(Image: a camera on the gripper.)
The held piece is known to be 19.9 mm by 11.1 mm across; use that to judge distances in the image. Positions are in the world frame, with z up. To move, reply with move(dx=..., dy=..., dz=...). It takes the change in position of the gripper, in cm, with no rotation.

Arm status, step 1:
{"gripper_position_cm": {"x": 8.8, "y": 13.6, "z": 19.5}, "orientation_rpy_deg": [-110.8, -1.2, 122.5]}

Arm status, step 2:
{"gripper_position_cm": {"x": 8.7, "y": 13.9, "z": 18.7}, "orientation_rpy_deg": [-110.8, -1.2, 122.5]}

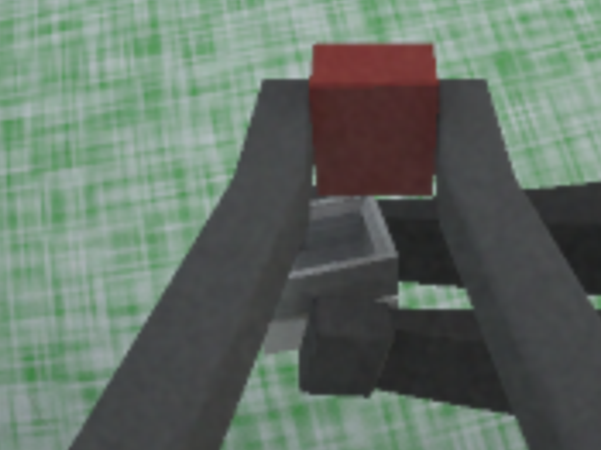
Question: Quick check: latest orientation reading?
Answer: [-110.8, -1.2, 122.5]

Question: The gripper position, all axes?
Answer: {"x": 8.7, "y": 13.9, "z": 18.7}

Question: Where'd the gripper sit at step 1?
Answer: {"x": 8.8, "y": 13.6, "z": 19.5}
